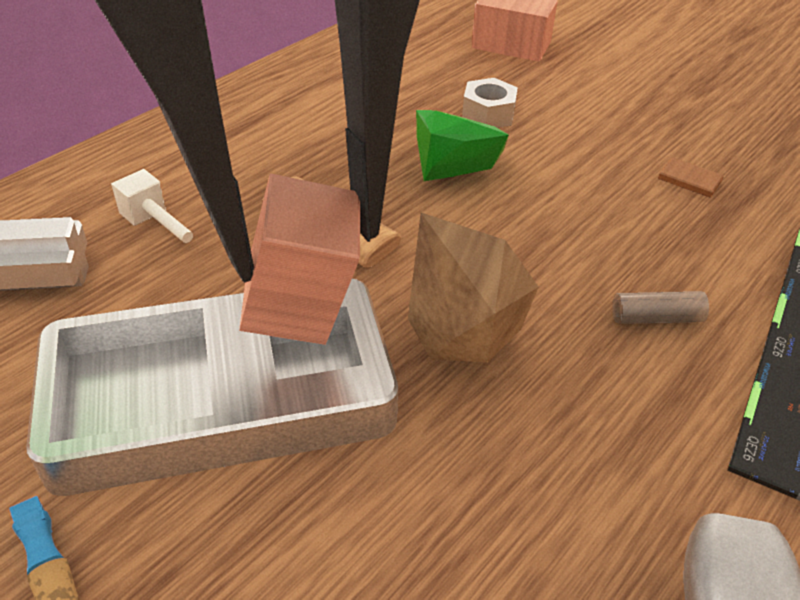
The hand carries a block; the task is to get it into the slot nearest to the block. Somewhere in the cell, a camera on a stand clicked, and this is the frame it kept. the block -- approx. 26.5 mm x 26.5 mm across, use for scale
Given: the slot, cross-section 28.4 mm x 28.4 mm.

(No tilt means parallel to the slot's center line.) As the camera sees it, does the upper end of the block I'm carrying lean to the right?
Yes
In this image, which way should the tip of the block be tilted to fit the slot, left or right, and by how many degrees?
Right, 15 degrees
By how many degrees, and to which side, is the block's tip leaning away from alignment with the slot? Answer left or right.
15 degrees, left
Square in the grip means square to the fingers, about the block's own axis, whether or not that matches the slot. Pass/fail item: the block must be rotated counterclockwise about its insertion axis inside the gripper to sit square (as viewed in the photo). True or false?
True
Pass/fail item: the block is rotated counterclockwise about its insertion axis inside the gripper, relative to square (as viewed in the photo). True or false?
False
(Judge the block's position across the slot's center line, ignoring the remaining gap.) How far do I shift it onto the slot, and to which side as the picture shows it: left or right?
8.0 mm to the right
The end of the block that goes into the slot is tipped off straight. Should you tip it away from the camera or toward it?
toward
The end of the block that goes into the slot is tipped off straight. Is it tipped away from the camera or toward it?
away
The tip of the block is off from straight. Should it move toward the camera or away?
toward
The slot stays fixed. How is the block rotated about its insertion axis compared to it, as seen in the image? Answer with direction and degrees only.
clockwise 11 degrees
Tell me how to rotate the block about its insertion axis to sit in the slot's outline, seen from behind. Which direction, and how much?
Counterclockwise, 11 degrees
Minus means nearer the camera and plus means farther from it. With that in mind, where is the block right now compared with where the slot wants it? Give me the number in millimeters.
-4.4 mm
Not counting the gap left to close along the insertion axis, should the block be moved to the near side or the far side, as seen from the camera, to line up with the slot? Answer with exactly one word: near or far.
far
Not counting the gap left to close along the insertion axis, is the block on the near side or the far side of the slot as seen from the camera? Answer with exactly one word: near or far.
near
